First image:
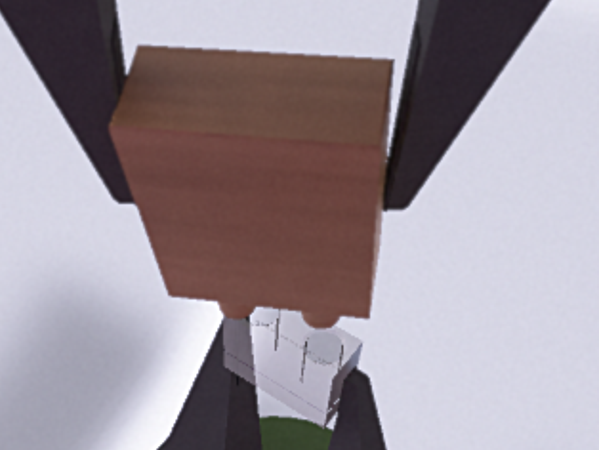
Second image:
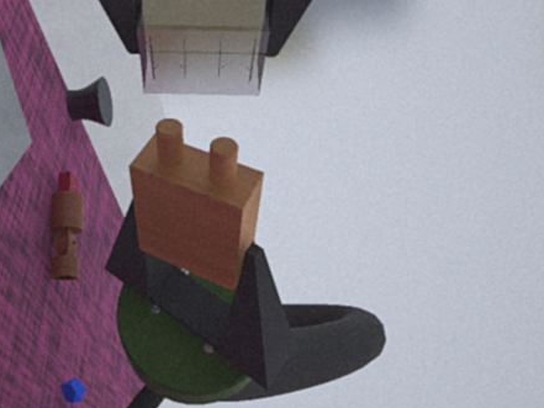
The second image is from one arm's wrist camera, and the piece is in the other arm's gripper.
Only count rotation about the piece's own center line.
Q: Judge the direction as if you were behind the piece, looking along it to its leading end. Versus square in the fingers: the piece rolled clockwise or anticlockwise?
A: clockwise
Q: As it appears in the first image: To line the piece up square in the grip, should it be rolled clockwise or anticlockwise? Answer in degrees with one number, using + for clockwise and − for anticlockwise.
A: -9
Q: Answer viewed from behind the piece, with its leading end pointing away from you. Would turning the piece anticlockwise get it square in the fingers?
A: yes
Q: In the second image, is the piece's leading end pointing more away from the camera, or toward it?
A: toward
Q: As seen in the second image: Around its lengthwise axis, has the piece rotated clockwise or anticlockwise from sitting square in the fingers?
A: anticlockwise
